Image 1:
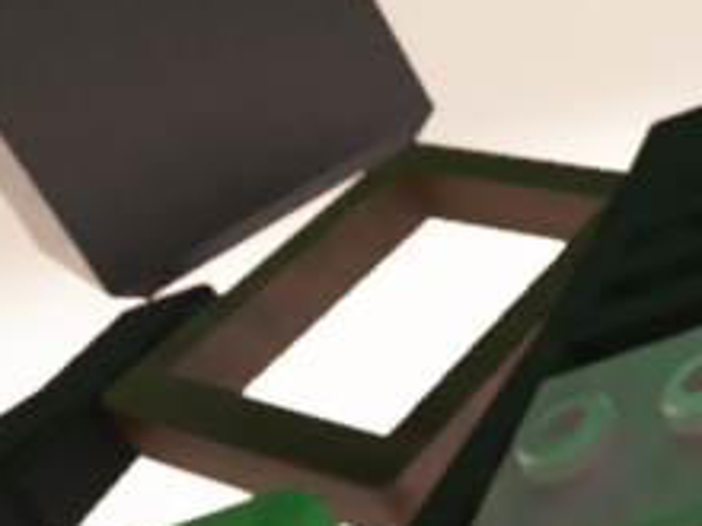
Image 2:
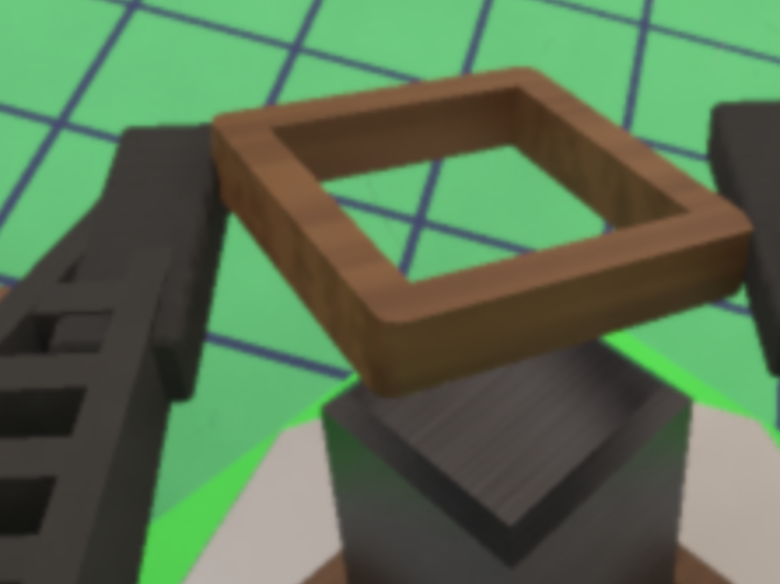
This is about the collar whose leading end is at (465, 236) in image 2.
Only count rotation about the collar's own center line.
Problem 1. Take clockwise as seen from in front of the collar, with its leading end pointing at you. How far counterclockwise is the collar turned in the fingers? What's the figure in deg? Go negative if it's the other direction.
-30
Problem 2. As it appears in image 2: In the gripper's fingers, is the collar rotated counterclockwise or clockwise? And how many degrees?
Counterclockwise, 30 degrees
